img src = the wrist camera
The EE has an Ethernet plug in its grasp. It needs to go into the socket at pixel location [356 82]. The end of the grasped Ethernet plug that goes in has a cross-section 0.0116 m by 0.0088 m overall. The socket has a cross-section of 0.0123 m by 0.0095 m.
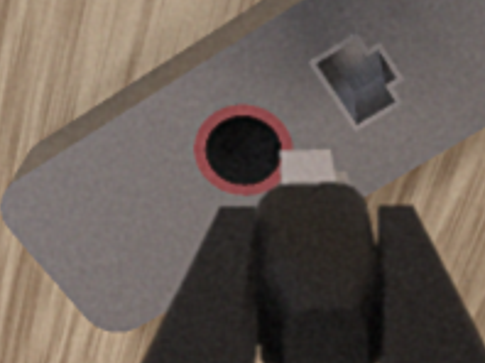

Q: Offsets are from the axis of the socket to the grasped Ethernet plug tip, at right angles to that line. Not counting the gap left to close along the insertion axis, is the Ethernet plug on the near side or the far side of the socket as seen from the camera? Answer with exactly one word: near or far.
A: far
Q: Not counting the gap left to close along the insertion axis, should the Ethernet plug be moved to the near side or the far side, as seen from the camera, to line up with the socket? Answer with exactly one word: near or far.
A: near
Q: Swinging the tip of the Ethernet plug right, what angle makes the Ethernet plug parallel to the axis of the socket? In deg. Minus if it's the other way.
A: 3
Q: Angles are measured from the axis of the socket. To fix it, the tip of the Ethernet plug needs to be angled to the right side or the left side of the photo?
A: It needs to be angled to the right side.
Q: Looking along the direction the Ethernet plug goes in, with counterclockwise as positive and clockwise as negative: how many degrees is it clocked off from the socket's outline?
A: -33°
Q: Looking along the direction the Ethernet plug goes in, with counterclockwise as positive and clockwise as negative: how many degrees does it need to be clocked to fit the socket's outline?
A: 33°
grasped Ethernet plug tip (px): [305, 189]
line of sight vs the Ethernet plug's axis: 24 deg
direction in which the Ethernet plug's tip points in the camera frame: [-0.07, -0.38, 0.92]
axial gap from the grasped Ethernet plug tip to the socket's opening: 27.3 mm
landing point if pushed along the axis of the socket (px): [306, 115]
